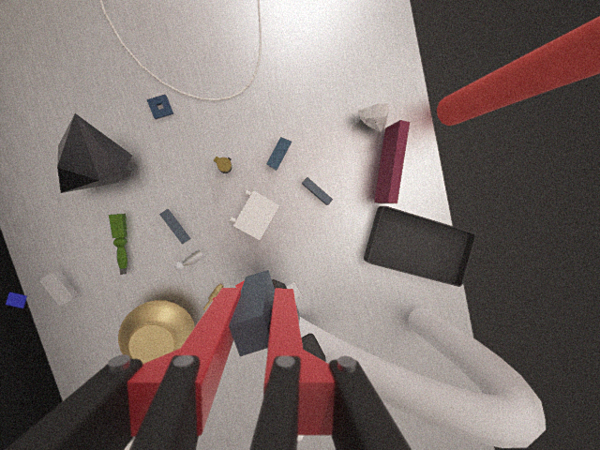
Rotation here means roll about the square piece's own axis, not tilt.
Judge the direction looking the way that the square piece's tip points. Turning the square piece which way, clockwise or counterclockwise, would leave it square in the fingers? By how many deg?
18° clockwise

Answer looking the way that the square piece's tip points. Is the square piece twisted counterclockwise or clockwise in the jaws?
Counterclockwise

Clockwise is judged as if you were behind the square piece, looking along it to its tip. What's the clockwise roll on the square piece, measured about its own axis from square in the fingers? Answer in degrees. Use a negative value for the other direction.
-18

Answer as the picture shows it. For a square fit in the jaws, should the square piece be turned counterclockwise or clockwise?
Clockwise
